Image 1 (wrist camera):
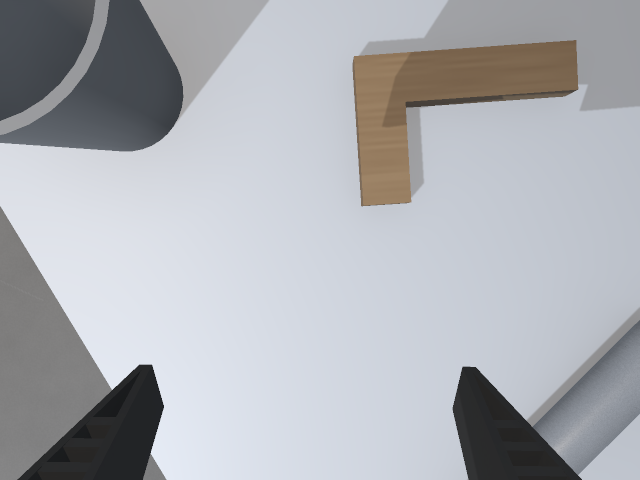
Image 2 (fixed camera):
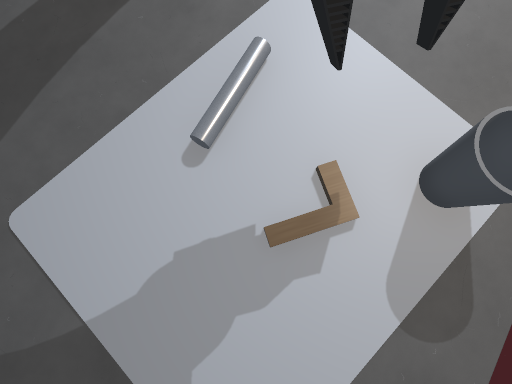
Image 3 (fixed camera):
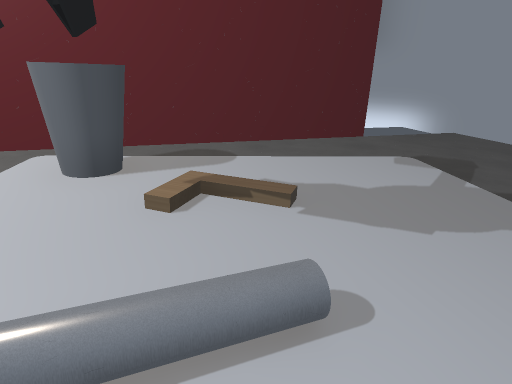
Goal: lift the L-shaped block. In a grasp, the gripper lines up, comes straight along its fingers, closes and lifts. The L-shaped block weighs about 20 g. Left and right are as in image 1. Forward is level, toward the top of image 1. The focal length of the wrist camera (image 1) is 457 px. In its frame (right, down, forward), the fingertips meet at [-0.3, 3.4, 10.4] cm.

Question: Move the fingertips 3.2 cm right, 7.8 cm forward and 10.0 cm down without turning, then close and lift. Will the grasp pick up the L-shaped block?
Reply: Yes.

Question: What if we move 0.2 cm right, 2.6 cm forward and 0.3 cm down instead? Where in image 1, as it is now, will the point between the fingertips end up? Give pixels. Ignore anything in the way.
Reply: [315, 274]

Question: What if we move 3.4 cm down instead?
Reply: [311, 346]
